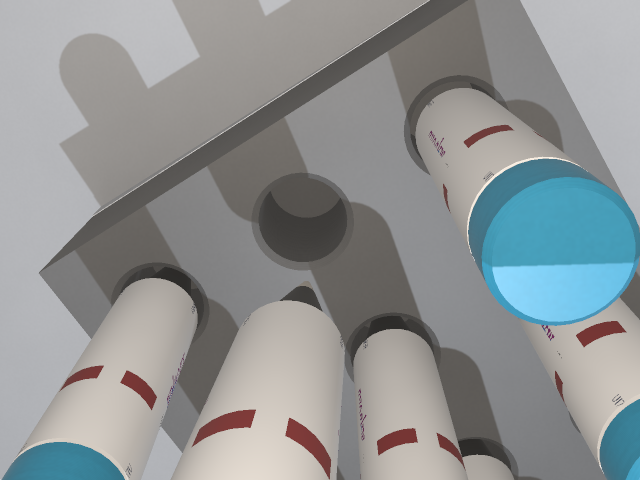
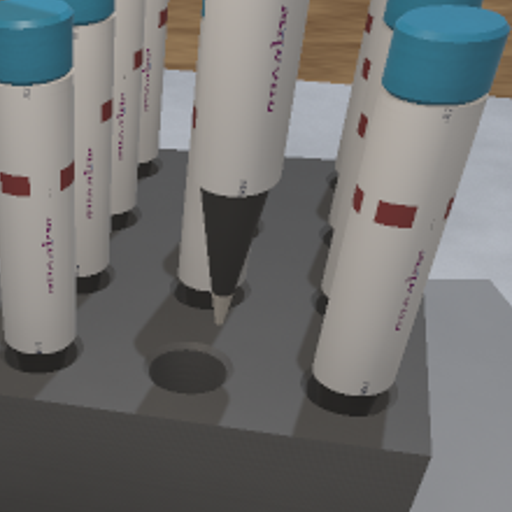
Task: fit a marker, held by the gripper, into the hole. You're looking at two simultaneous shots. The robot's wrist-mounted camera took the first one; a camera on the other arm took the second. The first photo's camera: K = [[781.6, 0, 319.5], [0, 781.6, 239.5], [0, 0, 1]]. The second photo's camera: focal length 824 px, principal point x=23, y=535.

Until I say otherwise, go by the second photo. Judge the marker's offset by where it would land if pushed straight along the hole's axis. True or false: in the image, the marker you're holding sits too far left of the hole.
False
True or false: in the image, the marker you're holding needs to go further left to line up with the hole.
True
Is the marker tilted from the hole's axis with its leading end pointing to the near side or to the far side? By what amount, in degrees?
Far side, 6 degrees
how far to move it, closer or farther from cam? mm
closer, 10.1 mm
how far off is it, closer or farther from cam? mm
farther, 10.1 mm
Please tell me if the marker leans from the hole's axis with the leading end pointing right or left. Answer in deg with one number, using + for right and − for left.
1
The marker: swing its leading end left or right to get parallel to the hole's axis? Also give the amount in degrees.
Left, 1 degree
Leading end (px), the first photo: x=306, y=284
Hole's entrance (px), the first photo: x=302, y=222
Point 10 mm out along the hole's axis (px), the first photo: x=301, y=237
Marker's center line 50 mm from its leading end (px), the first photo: x=282, y=378
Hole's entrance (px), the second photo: x=188, y=366
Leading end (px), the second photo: x=219, y=322
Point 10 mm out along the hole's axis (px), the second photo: x=191, y=332
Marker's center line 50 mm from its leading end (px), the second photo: x=242, y=125
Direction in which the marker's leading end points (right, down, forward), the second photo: [0.09, 0.61, 0.79]
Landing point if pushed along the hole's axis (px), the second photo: x=216, y=346
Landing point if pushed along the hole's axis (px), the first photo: x=307, y=273
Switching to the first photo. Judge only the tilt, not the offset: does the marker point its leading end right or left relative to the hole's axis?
Right
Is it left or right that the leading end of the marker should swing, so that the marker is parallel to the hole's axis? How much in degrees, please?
Left, 3 degrees
